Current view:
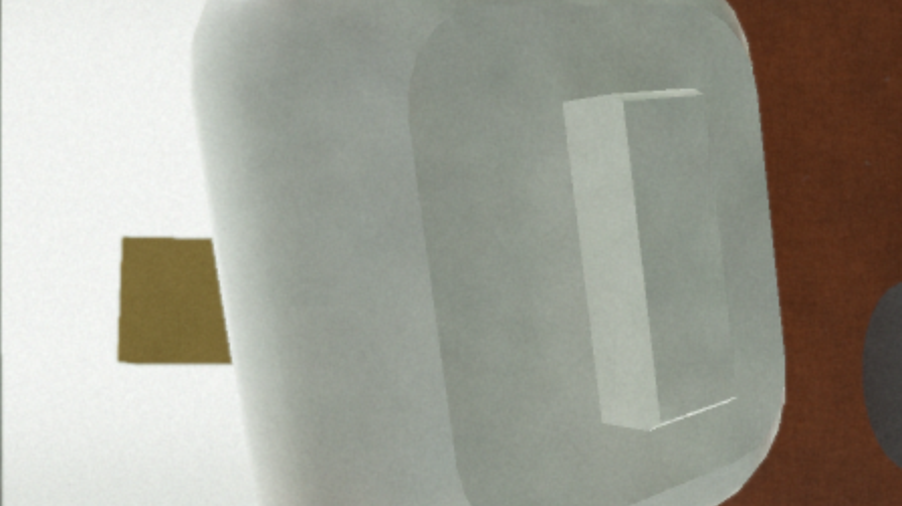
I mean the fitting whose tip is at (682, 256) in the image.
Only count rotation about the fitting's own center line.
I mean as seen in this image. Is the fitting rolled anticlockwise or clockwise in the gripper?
Anticlockwise
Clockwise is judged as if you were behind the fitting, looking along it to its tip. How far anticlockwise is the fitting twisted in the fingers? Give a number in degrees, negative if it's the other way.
-9
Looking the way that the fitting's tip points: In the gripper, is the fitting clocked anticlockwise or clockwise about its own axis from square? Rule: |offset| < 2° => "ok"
Clockwise
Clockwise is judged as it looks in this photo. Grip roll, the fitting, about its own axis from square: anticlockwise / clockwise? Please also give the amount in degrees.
9° anticlockwise
